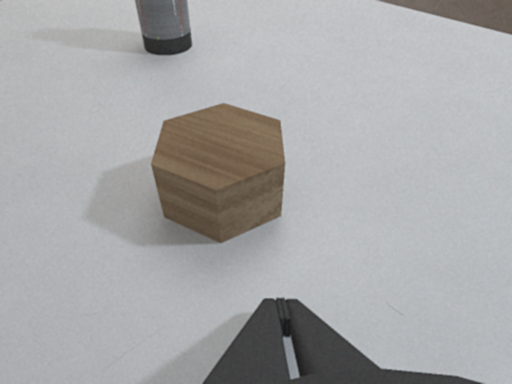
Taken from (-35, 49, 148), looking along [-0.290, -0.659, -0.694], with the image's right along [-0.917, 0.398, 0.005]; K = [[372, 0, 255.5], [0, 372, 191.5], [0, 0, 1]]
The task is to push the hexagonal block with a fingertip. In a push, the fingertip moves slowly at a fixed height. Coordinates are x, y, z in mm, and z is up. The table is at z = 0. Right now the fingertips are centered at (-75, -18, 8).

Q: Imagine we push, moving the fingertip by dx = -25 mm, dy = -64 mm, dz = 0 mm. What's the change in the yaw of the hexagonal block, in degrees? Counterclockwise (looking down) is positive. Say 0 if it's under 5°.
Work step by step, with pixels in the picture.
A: The push goes from (280, 305) to (269, 190).
In the picture, it goes mostly up.
The center of mass is at (222, 168). Projected to the push's height, it's at (223, 183).
The push's line passes right of the center of mass.
Pushing up, right of the center of mass, turns it counterclockwise.
Answer: 19
